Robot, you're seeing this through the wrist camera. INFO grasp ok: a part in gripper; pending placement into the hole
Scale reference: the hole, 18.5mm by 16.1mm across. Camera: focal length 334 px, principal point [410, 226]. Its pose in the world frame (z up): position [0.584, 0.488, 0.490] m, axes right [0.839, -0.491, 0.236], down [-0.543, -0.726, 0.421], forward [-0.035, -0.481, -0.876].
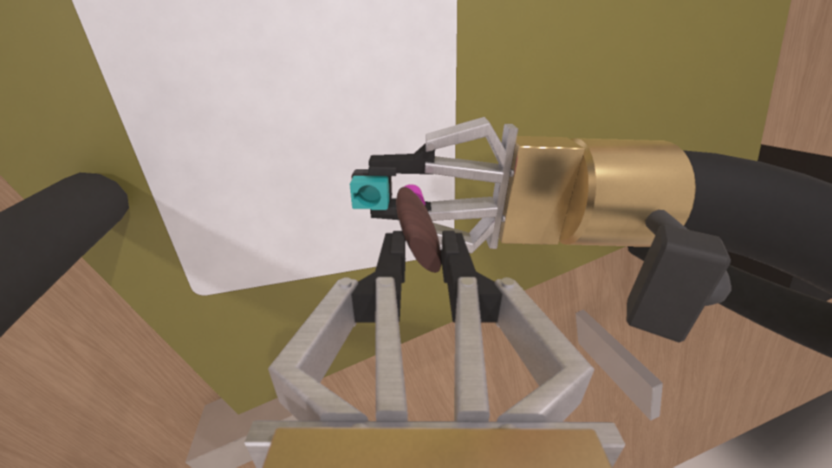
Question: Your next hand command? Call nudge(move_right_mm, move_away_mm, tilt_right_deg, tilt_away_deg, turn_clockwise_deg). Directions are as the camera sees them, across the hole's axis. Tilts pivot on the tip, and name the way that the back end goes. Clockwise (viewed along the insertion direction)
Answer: nudge(-26.4, 11.0, -8, 1, 32)
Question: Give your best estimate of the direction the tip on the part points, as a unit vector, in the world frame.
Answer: [0.15, -0.01, -0.99]
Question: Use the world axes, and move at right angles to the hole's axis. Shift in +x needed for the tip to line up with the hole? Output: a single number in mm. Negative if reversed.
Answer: -26
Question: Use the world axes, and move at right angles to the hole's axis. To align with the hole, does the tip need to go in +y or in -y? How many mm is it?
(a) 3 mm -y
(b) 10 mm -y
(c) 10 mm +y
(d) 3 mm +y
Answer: c
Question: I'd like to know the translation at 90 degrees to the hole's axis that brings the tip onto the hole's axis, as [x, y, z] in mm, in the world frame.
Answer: [-25.7, 9.7, -7.8]
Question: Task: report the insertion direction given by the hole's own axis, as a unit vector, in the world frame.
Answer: [0.26, -0.09, -0.96]
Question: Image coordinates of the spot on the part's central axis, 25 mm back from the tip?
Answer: [414, 212]
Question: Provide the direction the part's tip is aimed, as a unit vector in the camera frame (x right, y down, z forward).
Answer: [-0.10, -0.49, 0.87]
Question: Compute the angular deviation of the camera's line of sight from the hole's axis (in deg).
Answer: 25
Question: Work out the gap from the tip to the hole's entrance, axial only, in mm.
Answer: 7
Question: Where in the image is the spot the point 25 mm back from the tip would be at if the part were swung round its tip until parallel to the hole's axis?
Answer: [409, 211]
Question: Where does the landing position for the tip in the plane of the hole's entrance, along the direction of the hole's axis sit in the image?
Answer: [410, 190]
